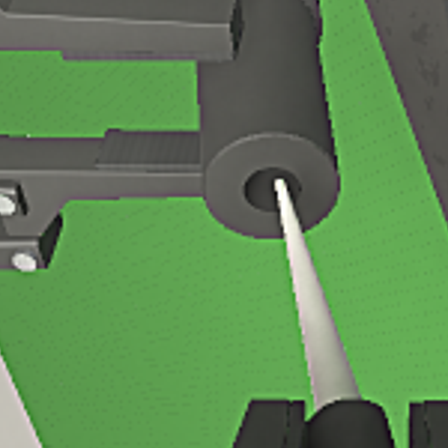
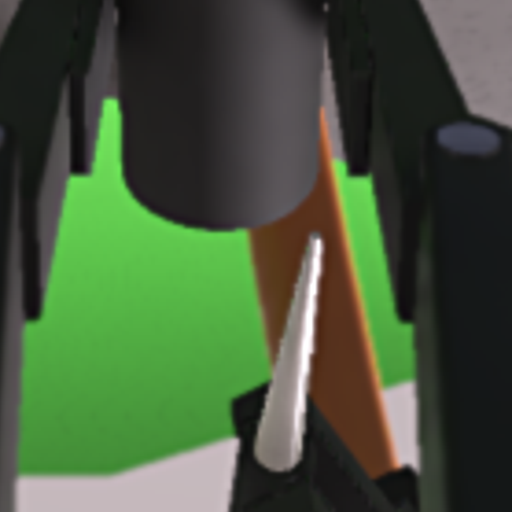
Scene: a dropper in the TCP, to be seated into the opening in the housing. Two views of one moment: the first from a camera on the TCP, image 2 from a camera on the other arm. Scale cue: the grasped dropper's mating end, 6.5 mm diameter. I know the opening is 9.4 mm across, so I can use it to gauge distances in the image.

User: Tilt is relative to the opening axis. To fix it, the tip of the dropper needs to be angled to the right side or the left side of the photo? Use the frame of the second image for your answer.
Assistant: It needs to be angled to the left side.
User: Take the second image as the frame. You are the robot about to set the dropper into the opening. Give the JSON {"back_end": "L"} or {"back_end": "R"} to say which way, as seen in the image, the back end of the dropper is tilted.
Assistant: {"back_end": "L"}
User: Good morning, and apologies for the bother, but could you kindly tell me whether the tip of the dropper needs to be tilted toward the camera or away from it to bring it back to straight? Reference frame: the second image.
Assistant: Away
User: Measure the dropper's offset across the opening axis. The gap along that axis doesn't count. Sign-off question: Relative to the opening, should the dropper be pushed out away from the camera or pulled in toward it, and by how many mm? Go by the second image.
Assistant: In toward the camera, 2.2 mm
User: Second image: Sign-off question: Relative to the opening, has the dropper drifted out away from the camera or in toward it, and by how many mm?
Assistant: Out away from the camera, 2.2 mm
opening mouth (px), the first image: x=272, y=190
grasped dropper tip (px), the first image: x=279, y=182
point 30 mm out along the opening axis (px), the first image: x=286, y=322
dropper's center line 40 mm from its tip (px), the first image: x=336, y=393
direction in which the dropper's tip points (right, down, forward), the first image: [-0.25, -0.78, 0.57]
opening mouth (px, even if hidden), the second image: x=219, y=166
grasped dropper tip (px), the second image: x=315, y=235
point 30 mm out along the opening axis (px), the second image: x=217, y=350
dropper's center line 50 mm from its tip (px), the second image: x=273, y=473
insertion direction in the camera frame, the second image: [0.02, -0.85, -0.52]
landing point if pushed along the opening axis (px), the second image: x=320, y=156
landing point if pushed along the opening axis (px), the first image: x=274, y=131
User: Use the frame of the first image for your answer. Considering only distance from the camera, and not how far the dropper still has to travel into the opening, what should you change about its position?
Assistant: Move it farther from the camera
